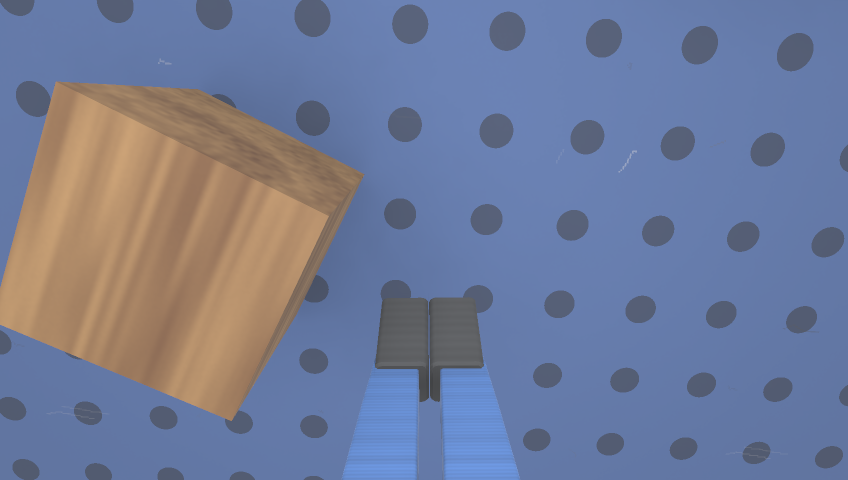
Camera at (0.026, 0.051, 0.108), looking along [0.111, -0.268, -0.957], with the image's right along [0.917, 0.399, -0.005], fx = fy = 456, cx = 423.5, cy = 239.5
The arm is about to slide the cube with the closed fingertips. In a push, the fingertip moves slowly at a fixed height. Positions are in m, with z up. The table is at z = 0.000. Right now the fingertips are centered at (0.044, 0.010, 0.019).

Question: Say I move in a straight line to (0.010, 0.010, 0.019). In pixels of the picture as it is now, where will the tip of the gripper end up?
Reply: (278, 256)

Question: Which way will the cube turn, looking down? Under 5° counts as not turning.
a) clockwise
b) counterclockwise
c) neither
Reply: c
